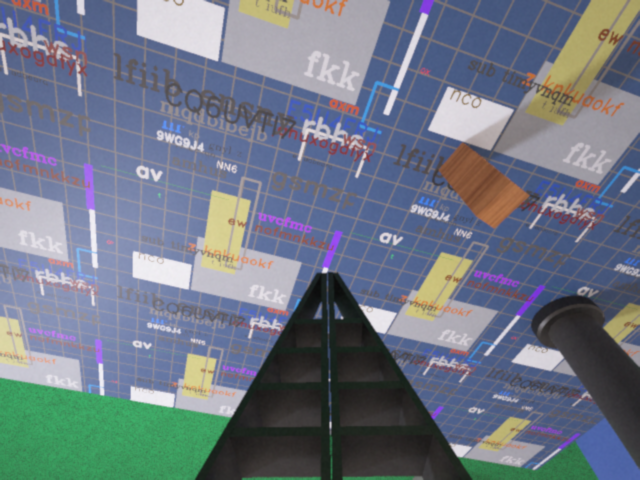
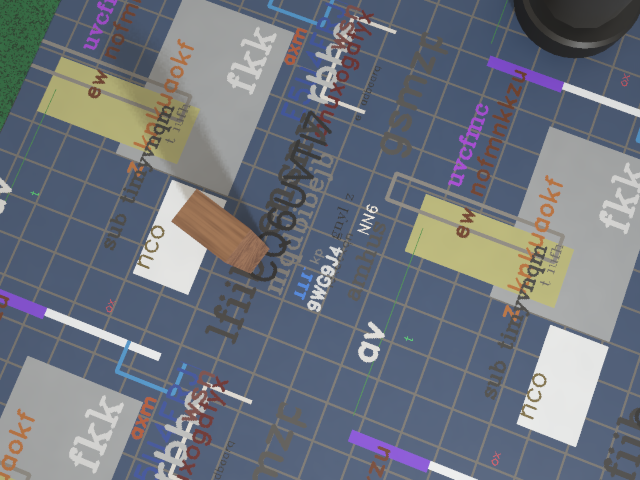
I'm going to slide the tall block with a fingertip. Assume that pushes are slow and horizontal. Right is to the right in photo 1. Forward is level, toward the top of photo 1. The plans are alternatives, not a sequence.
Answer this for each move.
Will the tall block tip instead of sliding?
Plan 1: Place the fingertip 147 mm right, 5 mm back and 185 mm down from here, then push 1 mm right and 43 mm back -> Yes.
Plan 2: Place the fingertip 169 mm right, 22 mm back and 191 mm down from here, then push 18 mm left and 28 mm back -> Yes.
